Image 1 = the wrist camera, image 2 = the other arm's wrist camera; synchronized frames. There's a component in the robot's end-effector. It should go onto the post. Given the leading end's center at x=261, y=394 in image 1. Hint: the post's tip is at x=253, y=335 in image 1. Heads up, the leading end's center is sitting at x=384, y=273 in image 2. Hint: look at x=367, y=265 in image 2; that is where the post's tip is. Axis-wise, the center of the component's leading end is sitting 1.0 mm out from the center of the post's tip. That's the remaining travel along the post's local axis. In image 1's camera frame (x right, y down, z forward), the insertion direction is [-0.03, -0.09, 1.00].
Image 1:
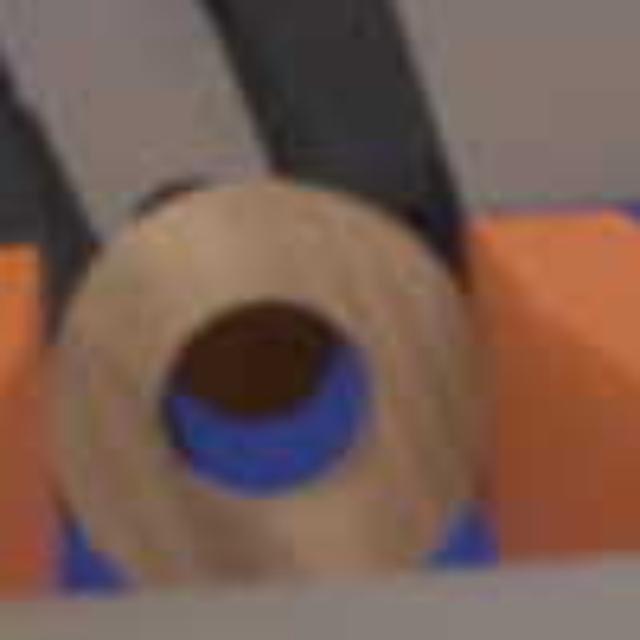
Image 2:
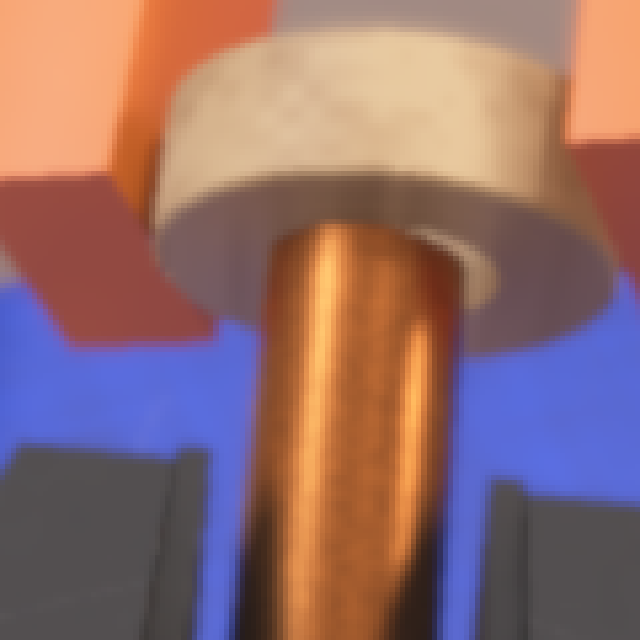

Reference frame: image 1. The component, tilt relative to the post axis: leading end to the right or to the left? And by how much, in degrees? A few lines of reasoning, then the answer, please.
Leading end at x=261, y=394
10 mm back along its center line: x=272, y=412
If it were straight, that would be at x=272, y=412
The difference has a component of 0.0 px to the right
At about 18.78 px/mm, that's 0.0 / 18.78 = 0.0 mm
Its tail end leans asin(0.0 / 10) = 0° that way
So: 0 deg
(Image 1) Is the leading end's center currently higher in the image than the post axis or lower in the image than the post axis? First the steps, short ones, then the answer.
Leading end at x=261, y=394, post at x=253, y=335
Gap along the axis ≈ 1.0 mm
Pushed straight on, it lands at x=261, y=392
Its miss has a component of 57.0 px toward the bottom of the picture
Scale that way ≈ 17.41 px/mm
Offset = 57.0 / 17.41 = 3.3 mm
So: Lower
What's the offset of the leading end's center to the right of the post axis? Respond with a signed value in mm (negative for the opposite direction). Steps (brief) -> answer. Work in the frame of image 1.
Leading end at x=261, y=394, post at x=253, y=335
Gap along the axis ≈ 1.0 mm
Pushed straight on, it lands at x=261, y=392
Its miss has a component of 8.0 px to the right
Scale that way ≈ 17.45 px/mm
Offset = 8.0 / 17.45 = 0.5 mm
So: 0.5
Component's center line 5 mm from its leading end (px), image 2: x=392, y=185
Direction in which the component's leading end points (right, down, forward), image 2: [-0.10, 0.86, -0.51]
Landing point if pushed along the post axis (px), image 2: x=383, y=291
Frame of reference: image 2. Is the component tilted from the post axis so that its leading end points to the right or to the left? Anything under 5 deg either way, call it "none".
none
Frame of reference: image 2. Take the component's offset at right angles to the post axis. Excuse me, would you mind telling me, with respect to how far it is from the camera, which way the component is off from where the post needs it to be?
Too far from the camera
